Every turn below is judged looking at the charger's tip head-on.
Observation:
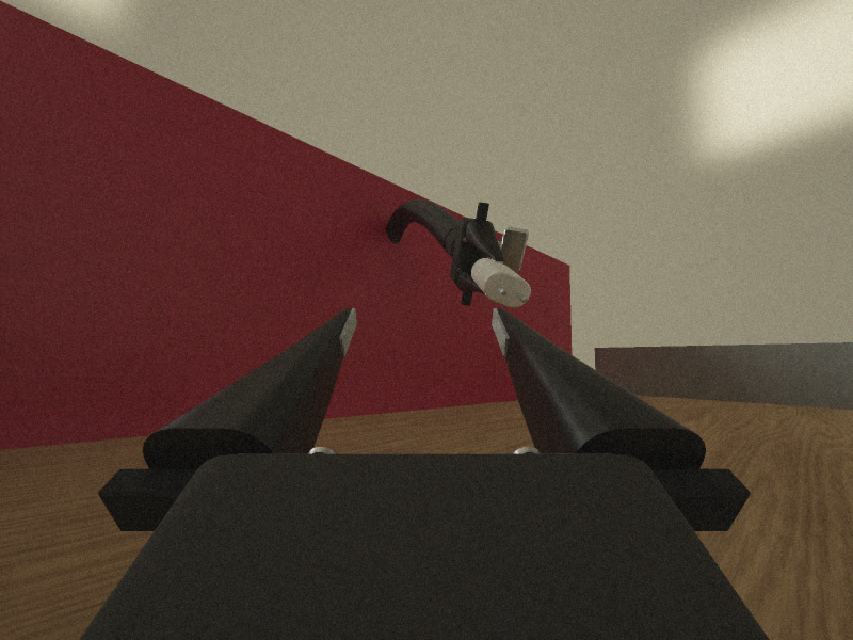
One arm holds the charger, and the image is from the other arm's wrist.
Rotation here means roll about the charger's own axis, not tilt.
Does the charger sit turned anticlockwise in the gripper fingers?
no

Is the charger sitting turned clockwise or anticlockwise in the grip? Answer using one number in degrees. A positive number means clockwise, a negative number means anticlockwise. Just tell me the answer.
16
